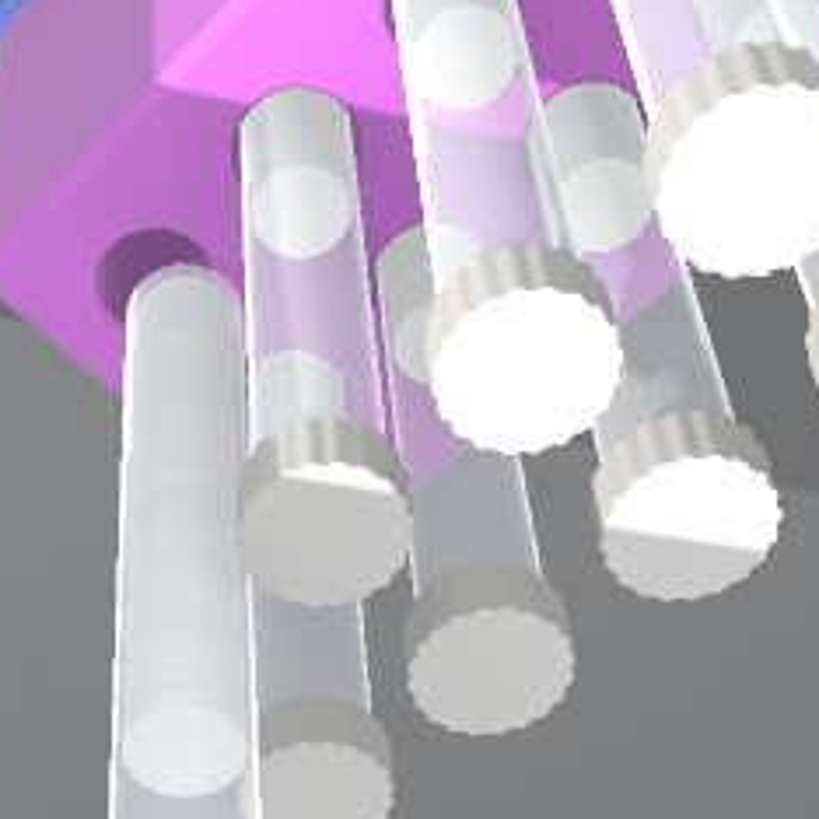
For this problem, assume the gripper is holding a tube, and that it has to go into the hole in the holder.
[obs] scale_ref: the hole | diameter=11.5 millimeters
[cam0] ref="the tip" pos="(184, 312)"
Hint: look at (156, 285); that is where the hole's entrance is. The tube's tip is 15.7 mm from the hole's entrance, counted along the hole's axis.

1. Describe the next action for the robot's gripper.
Move the tube 2.7 mm left and 6.5 mm to the far side. Then slide it straight in.
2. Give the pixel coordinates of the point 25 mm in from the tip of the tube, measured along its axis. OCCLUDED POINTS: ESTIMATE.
(184, 474)
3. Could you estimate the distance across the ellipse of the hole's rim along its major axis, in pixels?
116
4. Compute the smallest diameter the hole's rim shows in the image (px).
105
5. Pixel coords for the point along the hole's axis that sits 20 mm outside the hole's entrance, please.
(154, 400)
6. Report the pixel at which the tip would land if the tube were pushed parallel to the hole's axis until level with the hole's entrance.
(184, 223)
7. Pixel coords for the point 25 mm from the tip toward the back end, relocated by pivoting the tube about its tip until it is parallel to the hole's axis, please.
(184, 474)
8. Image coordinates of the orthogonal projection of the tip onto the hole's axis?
(155, 374)
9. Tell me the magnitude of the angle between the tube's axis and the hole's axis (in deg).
0
